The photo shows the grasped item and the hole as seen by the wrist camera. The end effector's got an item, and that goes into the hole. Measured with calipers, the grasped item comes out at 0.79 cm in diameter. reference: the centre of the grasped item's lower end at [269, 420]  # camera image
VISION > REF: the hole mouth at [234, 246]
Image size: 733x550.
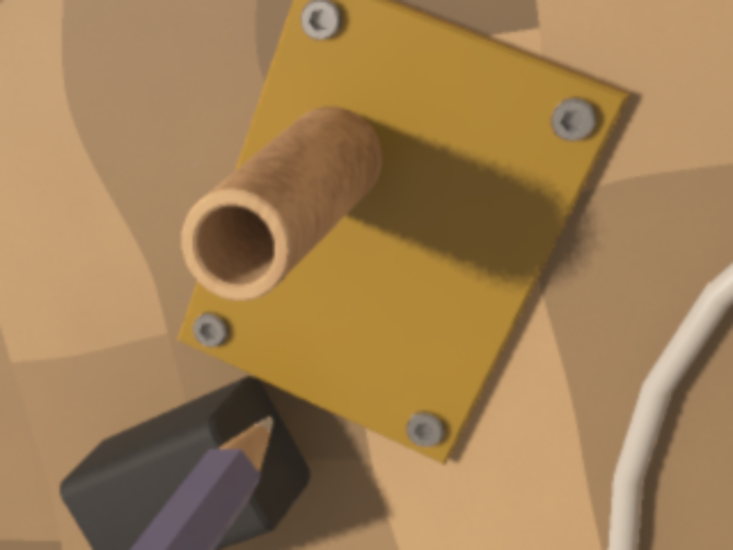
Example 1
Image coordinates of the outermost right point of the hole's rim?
[273, 254]

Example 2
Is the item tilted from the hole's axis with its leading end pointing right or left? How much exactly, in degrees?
Left, 2.3°

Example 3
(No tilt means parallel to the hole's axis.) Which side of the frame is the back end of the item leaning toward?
Right

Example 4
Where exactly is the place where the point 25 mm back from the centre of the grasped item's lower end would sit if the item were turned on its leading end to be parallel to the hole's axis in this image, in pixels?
[195, 508]

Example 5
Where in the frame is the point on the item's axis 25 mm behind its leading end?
[203, 509]

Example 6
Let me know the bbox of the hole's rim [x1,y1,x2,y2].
[195, 206, 274, 286]

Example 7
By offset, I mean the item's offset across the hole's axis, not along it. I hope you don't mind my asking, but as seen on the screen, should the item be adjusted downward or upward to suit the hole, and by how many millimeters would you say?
Upward, 10 mm

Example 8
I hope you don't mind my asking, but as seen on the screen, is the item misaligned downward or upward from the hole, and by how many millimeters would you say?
Downward, 10 mm

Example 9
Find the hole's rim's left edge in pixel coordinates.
[195, 239]
